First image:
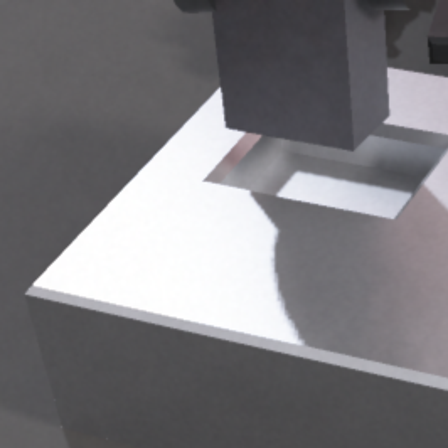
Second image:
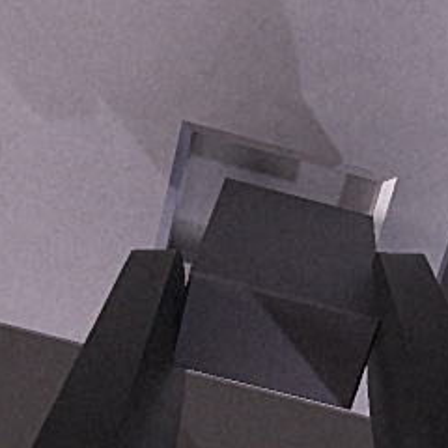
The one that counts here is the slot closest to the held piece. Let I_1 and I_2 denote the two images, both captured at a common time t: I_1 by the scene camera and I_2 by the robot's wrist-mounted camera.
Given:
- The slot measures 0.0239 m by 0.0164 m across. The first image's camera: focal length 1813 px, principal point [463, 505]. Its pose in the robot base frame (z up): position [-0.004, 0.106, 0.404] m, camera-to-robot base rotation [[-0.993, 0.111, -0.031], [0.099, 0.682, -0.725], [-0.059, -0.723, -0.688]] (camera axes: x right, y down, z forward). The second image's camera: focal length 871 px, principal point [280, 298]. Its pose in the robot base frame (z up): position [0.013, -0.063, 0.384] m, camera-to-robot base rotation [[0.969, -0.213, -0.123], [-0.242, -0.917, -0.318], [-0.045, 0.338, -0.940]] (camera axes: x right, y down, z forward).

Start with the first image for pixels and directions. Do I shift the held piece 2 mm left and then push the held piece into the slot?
No. That move goes the wrong way. Tilt the held piece's tail end 3° left and 6° closer to the camera, pivoting on its tip. Move the held piece 2 mm right. Then push it straight in.
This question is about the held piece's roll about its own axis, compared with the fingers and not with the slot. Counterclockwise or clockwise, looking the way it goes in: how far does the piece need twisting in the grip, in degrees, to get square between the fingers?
counterclockwise, 13 degrees
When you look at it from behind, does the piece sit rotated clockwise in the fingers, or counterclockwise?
clockwise
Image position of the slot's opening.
[331, 158]
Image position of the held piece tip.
[307, 124]
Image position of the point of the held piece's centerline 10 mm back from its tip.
[301, 47]
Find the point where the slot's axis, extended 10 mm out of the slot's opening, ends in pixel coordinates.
[322, 87]
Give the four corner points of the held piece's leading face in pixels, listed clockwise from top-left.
[225, 130], [264, 96], [389, 118], [354, 153]
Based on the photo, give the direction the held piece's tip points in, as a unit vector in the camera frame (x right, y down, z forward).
[0.02, 0.79, 0.61]
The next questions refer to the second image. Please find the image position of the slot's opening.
[270, 223]
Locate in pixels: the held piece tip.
[289, 234]
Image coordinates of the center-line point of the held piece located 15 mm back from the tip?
[280, 288]
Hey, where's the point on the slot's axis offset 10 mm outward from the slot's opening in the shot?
[265, 246]
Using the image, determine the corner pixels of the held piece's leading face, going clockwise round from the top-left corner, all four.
[226, 176], [373, 215], [348, 290], [207, 253]
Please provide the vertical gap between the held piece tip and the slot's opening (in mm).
5
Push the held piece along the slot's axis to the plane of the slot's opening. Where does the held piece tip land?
[290, 224]
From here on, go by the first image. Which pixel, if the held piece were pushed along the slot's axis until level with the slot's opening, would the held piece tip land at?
[312, 157]
